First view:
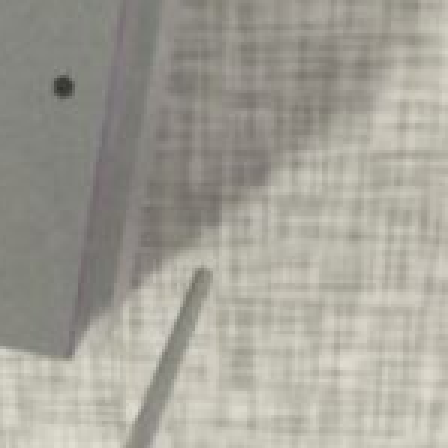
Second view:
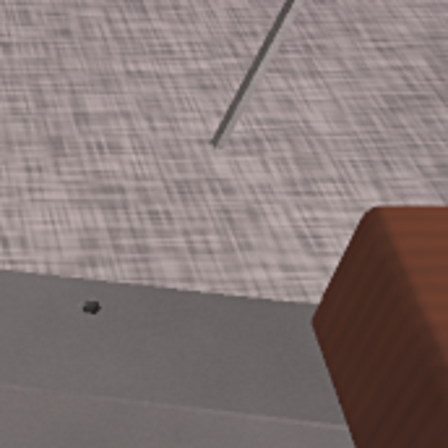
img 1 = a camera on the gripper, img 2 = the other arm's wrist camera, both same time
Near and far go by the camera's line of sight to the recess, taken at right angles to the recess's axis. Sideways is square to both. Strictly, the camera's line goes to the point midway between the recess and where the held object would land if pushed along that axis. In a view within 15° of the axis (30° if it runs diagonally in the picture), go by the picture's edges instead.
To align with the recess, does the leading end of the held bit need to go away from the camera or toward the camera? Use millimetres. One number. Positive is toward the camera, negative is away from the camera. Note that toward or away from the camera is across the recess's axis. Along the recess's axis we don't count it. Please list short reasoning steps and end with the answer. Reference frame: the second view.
The second view: leading end at [217, 144], recess at [90, 306]
The first view: leading end at [204, 274], recess at [63, 87]
Let g be the gap along the axis, d the offset away from the second view's camera, and s the offset to the right in the second view
s ≈ 14.6 mm
In the second view it looks 34.8 mm out along the axis: 0.72 g + 0.69 d - 0.03 s = 34.8
In the first view it looks 34.6 mm across the axis (down is positive): 0.81 d + 0.58 s = 34.6
Solving: g = 18.0 mm, d = 32.3 mm
So: 32.3
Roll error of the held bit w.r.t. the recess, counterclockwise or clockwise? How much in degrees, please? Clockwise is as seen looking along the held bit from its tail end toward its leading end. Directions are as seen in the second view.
Hard to tell from this view: probably between 5 degrees clockwise and 32 degrees counterclockwise. A closer look or another angle would help.
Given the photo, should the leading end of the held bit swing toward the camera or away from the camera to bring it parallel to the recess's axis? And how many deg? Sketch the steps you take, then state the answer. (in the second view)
Leading end at [217, 144]
20 mm back along its center line: [263, 59]
If it were straight, that would be at [244, 52]
The difference has a component of 1.3 px toward the camera
At about 2.99 px/mm, that's 1.3 / 2.99 = 0.4 mm
Its tail end leans asin(0.4 / 20) = 1° that way, so its leading end points away from the camera
So: Toward, 1 degree
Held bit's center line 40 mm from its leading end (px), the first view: [155, 402]
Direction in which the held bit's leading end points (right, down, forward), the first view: [0.23, -0.52, 0.82]
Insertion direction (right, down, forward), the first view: [0.16, -0.40, 0.90]
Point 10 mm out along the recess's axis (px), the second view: [99, 266]
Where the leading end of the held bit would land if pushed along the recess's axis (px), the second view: [195, 217]
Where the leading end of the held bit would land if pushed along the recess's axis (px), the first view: [212, 246]
